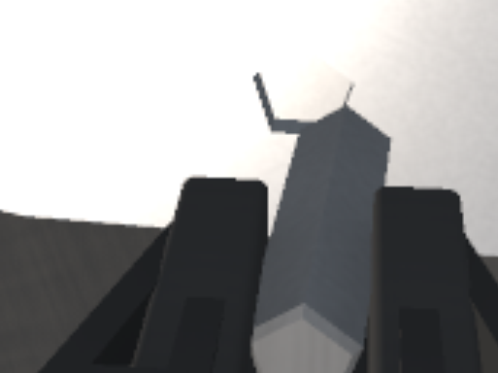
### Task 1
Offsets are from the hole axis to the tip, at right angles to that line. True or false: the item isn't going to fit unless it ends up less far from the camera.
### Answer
True
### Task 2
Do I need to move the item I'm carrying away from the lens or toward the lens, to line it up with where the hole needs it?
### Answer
I need to move it toward the lens.
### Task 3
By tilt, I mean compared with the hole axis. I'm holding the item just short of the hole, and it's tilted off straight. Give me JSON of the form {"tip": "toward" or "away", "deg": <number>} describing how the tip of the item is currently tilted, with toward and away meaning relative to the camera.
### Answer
{"tip": "toward", "deg": 3}
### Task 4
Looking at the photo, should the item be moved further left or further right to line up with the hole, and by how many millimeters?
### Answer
Further left, 4.8 mm
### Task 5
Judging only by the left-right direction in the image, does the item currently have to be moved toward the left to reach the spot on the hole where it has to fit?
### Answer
Yes
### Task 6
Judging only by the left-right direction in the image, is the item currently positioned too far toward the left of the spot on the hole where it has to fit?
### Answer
No
